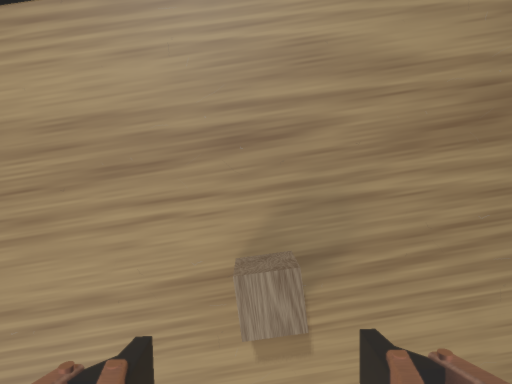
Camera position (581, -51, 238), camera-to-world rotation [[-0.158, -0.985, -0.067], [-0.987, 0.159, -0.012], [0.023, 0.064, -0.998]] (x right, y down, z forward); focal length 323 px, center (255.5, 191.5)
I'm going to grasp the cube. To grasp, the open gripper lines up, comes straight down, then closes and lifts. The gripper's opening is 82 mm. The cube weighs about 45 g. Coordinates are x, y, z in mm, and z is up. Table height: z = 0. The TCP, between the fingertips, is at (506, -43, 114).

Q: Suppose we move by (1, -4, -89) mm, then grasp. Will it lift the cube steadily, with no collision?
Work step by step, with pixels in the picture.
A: Open fingertips: (198, 282) and (320, 278)
Their height above the table: 25 mm
Way in: clear.
The fingers overlap it by 17 mm from their tips.
Width at the pads: 44 mm
Once gripped, the pads press on it head-on.
Weight: about 45 g
Center of mass: (269, 292), 12 mm horizontally from the middle of where it's gripped
The pads can hold that.
Answer: Yes
